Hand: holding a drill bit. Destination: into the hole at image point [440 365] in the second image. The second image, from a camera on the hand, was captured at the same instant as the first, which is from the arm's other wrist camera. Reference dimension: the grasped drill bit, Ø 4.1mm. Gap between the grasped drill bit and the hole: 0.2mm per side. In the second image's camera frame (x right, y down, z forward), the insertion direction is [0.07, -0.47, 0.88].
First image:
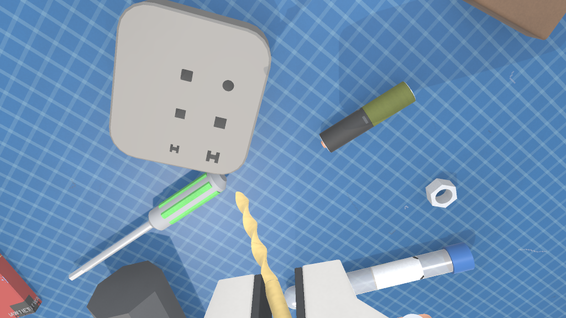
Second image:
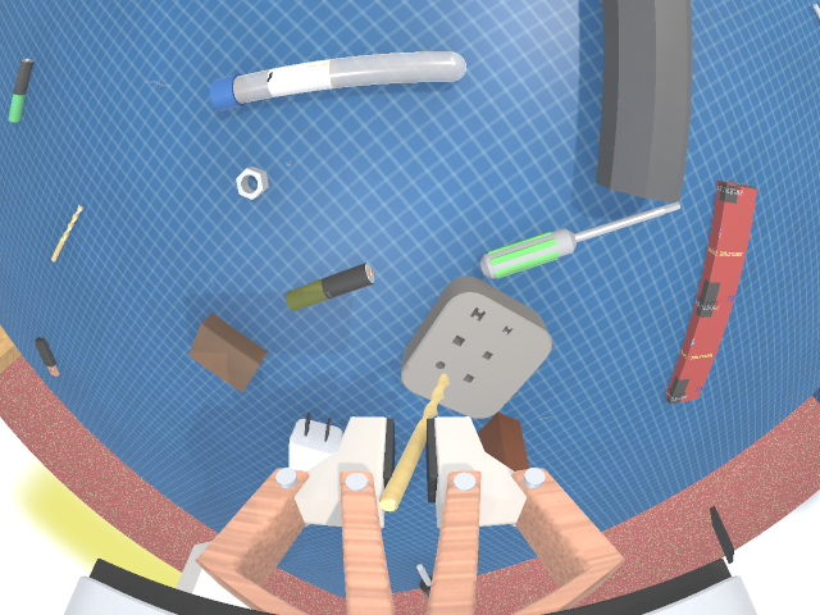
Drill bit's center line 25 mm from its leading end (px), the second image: (429, 414)
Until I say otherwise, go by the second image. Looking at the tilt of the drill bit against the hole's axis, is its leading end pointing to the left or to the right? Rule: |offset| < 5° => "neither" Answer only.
Right
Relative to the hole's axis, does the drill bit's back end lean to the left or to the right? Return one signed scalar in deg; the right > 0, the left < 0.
-11
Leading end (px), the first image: (240, 194)
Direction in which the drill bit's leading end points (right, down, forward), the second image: [0.27, -0.25, 0.93]
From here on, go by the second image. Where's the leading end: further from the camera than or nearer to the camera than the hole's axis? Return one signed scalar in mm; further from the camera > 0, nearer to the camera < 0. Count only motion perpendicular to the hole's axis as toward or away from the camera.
-25
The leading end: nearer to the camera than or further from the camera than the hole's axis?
Nearer
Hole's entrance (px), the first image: (228, 85)
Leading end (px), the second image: (445, 378)
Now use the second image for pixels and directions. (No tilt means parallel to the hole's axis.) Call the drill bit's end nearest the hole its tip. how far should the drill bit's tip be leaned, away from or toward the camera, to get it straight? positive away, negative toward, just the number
-14°
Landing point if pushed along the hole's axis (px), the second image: (444, 319)
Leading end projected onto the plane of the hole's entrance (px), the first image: (244, 142)
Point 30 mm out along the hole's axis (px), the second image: (440, 408)
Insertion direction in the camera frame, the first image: [-0.06, -0.44, 0.89]
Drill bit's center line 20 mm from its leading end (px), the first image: (256, 240)
